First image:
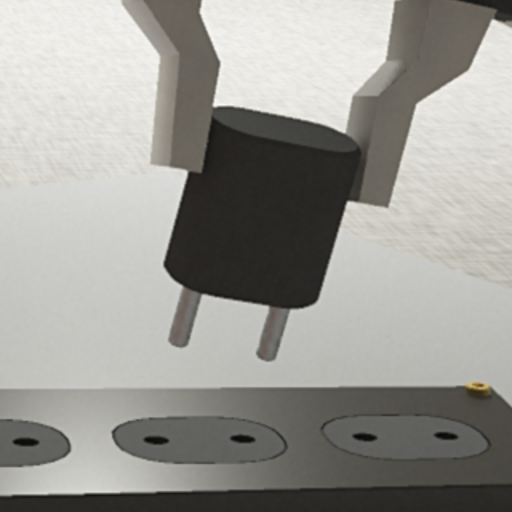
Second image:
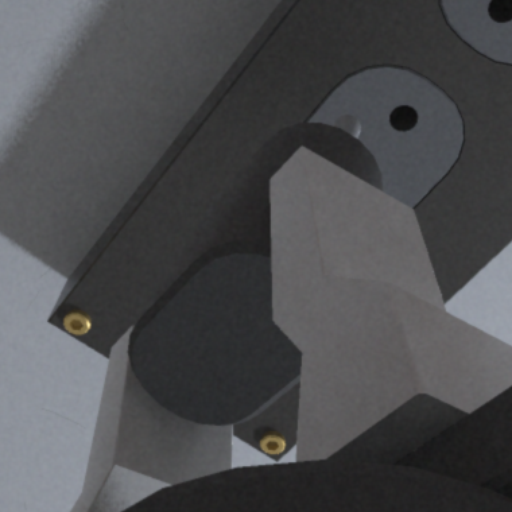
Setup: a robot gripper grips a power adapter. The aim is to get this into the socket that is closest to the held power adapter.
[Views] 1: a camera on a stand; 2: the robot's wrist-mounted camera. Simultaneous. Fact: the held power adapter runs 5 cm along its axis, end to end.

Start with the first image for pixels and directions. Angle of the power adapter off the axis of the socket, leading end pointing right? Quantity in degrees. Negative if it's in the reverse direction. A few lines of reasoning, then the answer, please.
Leading end at [221, 351]
30 mm back along its center line: [259, 218]
If it were straight, that would be at [232, 210]
The difference has a component of 27.5 px right
At about 4.95 px/mm, that's 27.5 / 4.95 = 5.6 mm
Its back end leans asin(5.6 / 30) = 11° that way, so its leading end points left
Final answer: -11
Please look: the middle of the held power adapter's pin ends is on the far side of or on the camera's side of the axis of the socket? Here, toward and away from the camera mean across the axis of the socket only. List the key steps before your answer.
The first image: leading end at [221, 351], socket at [199, 439]
The second image: leading end at [313, 161], socket at [372, 152]
Let g be the gap along the axis, d the offset away from the first image's camera, and s the offset to the right in the first image
s ≈ 3.2 mm
In the first image it looks 18.5 mm out along the axis: 0.94 g + 0.33 d = 18.5
In the second image it looks 0.2 mm out along the axis: 0.42 g + 0.79 d + 0.45 s = 0.2
Solving: g = 24.9 mm, d = -14.8 mm
Final answer: camera's side
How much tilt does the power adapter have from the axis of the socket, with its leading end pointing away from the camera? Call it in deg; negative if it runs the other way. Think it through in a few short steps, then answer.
If it were straight, the power adapter would be seen about 73° from end-on
It's seen about 68° from end-on
Its back end leans 73 - 68 = 5° towards the camera, so its leading end points away from the camera
Final answer: 5
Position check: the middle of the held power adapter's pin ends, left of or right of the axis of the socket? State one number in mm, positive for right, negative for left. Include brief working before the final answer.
Leading end at [221, 351], socket at [199, 439]
Gap along the axis ≈ 24.7 mm
Pushed straight in, it lands at [213, 463]
Its miss has a component of 15.3 px right
Scale that way ≈ 4.73 px/mm
Offset = 15.3 / 4.73 = 3.2 mm
Final answer: 3.2
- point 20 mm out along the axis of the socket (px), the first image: [206, 351]
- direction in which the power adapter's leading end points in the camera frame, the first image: [-0.29, 0.91, 0.31]
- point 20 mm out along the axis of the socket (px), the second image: [378, 198]
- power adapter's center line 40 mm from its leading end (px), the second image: [248, 298]
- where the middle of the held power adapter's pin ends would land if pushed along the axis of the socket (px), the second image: [314, 108]
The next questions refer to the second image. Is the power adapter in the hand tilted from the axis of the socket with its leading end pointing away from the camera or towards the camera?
towards
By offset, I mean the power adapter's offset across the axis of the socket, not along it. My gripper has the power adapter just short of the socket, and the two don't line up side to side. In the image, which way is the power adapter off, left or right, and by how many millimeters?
Left, 11.0 mm
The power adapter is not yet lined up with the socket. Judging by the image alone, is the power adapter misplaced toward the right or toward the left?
Toward the left
